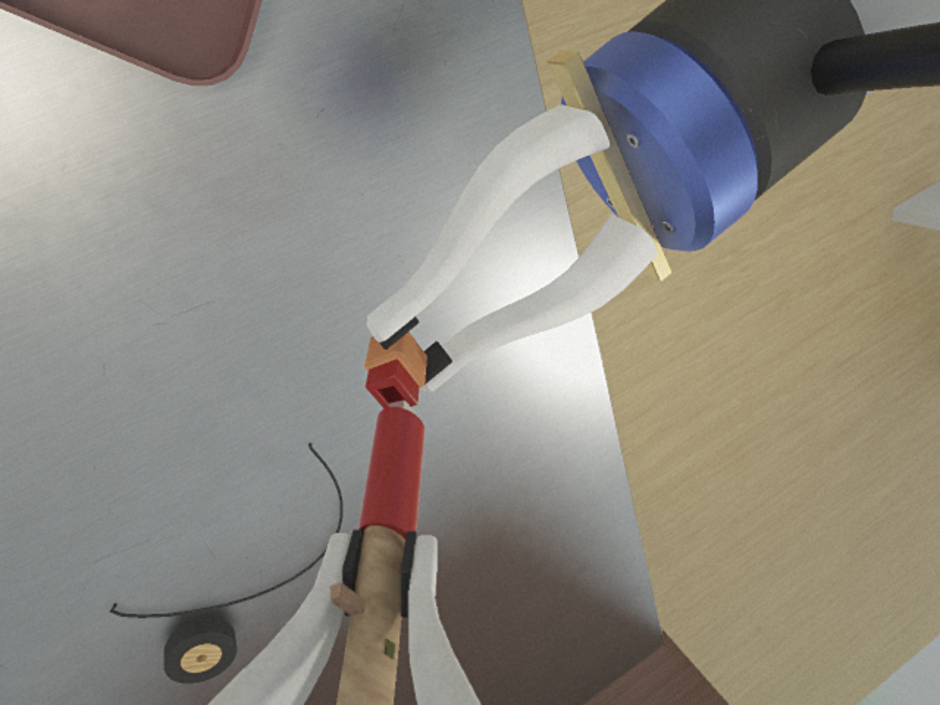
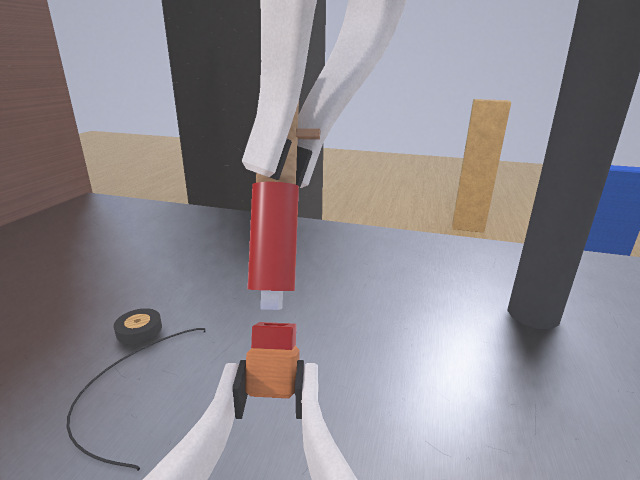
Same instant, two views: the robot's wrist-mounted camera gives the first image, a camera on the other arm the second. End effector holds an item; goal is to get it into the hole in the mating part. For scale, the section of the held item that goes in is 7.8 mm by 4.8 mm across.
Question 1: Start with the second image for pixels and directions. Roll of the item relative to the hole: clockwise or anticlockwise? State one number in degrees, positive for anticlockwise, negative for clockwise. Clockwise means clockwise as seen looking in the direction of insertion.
2

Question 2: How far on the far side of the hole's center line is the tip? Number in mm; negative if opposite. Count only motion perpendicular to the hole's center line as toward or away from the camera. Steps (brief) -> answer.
The second image: tip at [270, 309], hole at [275, 324]
The first image: tip at [403, 408], hole at [391, 396]
Let g be the gap along the axis, d the offset away from the second image's camera, and s the offset to the right in the second image
s ≈ -1.9 mm
In the second image it looks 5.3 mm out along the axis: 0.99 g + 0.13 d = 5.3
In the first image it looks 4.0 mm across the axis (right is positive): -0.67 d - 0.74 s = 4.0
Solving: g = 5.9 mm, d = -3.9 mm
Final answer: -3.9

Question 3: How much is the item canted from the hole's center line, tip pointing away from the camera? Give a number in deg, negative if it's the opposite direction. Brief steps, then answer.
If it were straight, the item would be seen about 85° from end-on
It's seen about 85° from end-on
Its tail end leans 85 - 85 = 0°
Final answer: 0
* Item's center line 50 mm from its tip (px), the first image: [383, 564]
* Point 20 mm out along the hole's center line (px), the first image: [384, 447]
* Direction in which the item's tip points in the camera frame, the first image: [0.01, -0.67, 0.75]
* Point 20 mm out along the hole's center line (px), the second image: [277, 268]
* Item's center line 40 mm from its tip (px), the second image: [275, 196]
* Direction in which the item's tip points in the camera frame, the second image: [-0.03, 1.00, -0.08]
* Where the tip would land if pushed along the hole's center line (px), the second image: [269, 325]
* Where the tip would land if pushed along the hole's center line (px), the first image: [405, 394]

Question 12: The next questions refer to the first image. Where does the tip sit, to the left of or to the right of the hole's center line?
Right

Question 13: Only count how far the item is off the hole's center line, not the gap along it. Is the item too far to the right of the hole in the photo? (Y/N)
Y
